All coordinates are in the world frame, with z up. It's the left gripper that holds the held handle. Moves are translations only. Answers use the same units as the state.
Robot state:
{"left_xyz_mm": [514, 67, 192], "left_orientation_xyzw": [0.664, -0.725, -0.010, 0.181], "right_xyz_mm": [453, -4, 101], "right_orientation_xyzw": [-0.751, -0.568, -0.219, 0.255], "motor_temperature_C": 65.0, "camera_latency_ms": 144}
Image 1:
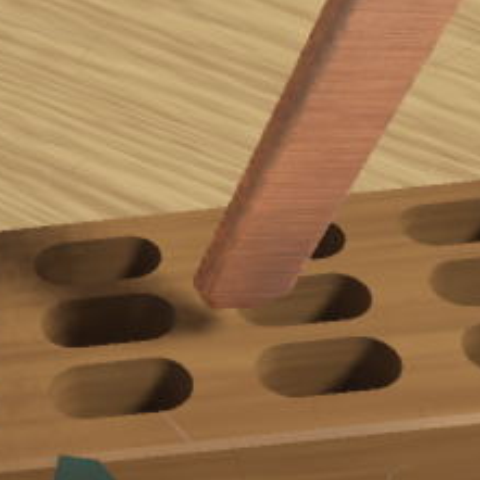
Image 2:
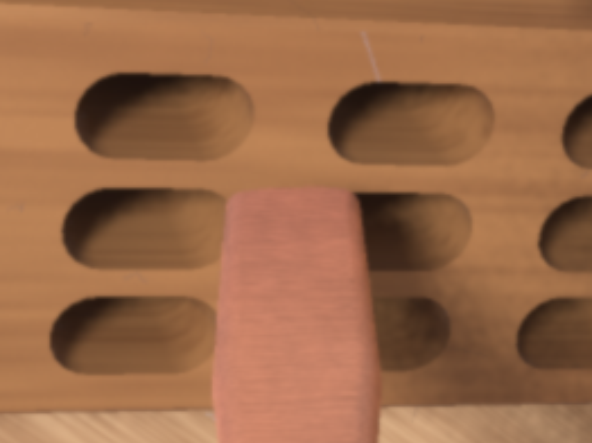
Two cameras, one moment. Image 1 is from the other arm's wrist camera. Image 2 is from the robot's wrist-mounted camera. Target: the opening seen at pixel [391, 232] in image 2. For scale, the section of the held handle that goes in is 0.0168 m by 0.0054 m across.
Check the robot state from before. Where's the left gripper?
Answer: [514, 67, 192]
